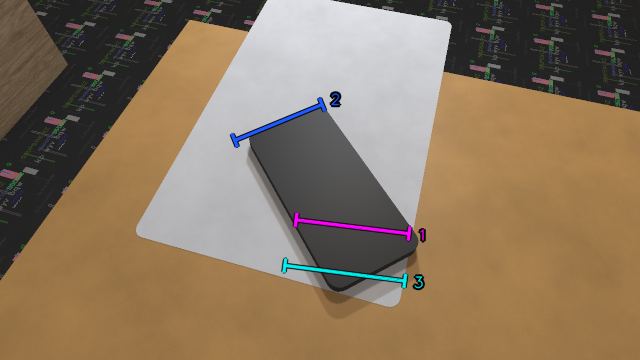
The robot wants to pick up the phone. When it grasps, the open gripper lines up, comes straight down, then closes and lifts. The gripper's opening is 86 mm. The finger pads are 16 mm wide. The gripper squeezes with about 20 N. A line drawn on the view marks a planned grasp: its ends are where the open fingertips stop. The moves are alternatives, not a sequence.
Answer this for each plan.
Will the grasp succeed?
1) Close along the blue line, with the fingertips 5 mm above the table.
No
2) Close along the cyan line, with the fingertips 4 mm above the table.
No
